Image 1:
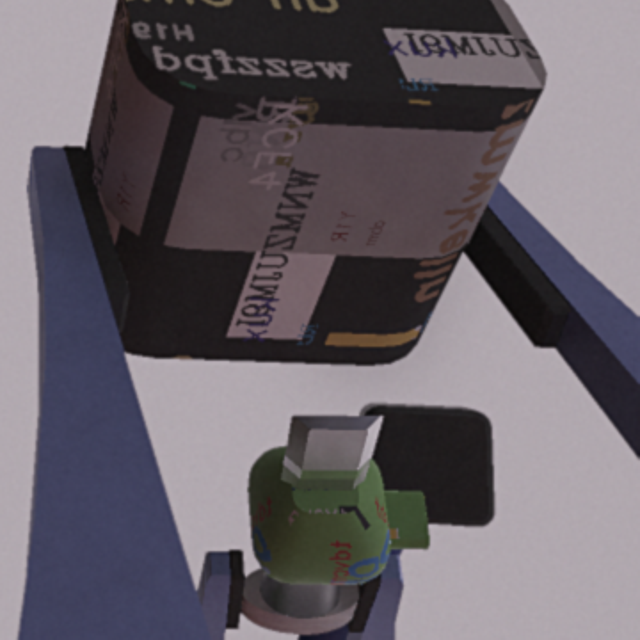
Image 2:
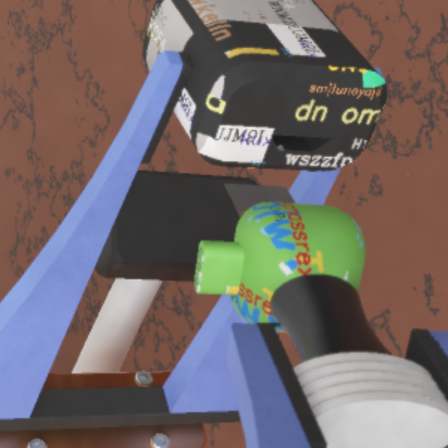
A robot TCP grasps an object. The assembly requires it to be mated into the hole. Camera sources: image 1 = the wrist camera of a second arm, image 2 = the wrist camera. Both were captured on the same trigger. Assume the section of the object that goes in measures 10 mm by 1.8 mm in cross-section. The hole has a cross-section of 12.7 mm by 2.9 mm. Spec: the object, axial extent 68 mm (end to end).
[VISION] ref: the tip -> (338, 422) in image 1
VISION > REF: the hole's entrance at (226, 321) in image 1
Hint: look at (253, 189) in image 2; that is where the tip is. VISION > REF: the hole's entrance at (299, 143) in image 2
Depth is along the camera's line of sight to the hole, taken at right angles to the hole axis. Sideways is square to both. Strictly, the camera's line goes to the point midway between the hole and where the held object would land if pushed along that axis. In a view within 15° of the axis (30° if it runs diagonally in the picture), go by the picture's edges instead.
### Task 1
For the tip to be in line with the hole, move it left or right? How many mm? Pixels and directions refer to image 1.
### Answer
Left, 14.2 mm
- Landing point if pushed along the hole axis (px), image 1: (392, 305)

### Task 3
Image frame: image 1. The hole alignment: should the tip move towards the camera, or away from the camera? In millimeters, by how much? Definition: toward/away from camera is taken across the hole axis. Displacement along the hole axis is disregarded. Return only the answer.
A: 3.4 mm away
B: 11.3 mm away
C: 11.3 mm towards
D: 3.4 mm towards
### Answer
C

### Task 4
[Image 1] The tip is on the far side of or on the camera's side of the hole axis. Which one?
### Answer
Far side
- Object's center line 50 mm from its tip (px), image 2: (337, 344)

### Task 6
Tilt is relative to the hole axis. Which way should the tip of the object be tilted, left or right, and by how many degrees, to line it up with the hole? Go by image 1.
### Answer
Right, 6 degrees

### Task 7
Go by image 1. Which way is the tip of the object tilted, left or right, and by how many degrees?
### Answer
Left, 6 degrees
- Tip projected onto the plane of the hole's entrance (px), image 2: (212, 124)
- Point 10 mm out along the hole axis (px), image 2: (321, 175)
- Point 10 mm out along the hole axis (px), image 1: (204, 384)

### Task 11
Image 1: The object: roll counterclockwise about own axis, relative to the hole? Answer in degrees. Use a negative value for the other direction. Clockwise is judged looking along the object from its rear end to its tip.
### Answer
6

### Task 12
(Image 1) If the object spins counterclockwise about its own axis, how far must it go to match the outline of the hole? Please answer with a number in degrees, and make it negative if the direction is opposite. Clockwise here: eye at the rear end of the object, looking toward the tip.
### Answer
-6
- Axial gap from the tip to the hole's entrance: 19.6 mm
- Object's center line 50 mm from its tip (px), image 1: (304, 569)

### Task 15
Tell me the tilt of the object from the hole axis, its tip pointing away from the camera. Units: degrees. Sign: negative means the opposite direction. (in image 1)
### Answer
-17

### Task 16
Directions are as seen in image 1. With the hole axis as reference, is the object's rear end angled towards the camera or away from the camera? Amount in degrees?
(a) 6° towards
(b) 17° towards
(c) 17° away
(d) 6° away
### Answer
c

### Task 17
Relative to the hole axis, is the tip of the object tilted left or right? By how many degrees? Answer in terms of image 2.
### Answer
Right, 1°

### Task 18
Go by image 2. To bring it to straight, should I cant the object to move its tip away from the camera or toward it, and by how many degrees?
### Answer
Tip toward the camera, 18°

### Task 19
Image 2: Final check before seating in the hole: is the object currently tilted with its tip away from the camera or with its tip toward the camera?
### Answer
It is tilted with its tip 18° away from the camera.

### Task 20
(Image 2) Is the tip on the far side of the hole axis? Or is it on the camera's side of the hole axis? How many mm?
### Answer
Camera's side, 14.9 mm

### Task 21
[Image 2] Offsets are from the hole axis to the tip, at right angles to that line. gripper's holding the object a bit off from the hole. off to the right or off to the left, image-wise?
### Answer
to the left
